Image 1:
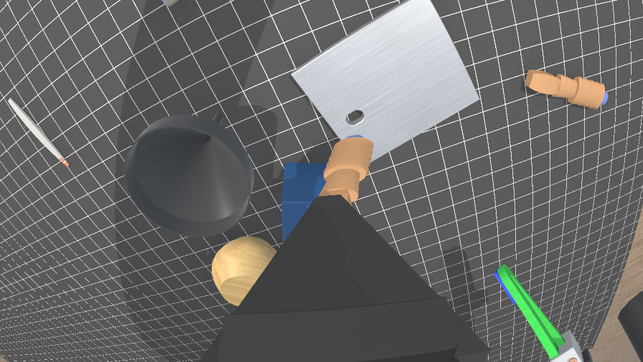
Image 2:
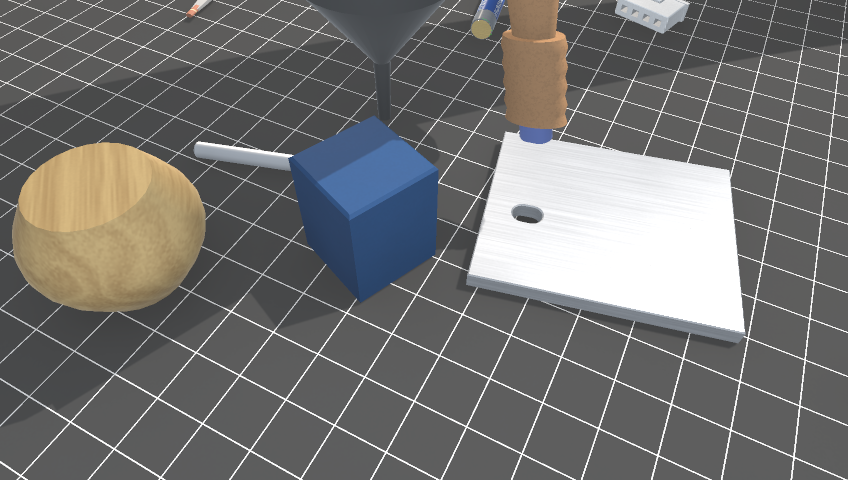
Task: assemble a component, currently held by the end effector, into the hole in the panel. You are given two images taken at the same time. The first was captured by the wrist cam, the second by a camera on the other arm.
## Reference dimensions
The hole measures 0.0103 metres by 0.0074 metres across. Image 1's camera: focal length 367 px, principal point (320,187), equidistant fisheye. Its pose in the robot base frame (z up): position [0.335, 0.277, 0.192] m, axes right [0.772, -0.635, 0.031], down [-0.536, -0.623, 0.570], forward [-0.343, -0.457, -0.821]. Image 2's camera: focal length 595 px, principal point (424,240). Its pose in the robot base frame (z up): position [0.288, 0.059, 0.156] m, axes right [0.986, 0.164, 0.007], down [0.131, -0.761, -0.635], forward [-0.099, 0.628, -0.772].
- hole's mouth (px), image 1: (355,117)
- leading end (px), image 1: (355,141)
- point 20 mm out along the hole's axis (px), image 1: (359,134)
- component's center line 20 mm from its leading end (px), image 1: (348,161)
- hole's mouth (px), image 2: (527,213)
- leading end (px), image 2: (535,137)
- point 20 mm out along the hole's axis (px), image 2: (536,170)
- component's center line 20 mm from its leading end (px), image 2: (534,75)
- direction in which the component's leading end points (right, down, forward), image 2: [0.14, 0.77, 0.62]
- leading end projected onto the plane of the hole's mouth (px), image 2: (522,206)
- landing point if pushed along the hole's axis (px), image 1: (348,115)
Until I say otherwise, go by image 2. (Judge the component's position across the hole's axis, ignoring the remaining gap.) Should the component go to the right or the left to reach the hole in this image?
The right
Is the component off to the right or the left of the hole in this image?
The left
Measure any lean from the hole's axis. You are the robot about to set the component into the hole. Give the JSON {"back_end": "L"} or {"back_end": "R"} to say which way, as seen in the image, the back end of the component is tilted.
{"back_end": "L"}
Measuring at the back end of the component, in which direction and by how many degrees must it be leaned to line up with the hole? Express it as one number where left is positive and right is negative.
-11°
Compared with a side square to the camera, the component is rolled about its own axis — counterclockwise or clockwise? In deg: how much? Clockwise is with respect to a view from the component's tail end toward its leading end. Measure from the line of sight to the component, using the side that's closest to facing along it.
26° clockwise
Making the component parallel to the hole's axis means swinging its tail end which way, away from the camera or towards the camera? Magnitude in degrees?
9° towards
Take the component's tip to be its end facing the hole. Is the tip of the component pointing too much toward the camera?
Yes
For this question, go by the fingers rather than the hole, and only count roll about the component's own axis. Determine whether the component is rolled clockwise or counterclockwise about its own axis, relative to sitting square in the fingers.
counterclockwise
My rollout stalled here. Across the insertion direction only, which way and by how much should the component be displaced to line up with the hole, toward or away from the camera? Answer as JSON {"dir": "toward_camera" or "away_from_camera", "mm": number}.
{"dir": "toward_camera", "mm": 3}
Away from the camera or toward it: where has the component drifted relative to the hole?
Away from it
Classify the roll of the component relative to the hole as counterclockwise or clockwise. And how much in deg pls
18° clockwise
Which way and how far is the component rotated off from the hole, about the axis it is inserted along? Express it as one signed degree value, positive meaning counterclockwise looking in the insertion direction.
-18°
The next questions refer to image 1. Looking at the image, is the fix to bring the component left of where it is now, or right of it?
The fix is to bring it right.
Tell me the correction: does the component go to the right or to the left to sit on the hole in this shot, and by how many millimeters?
To the right, 3 millimeters
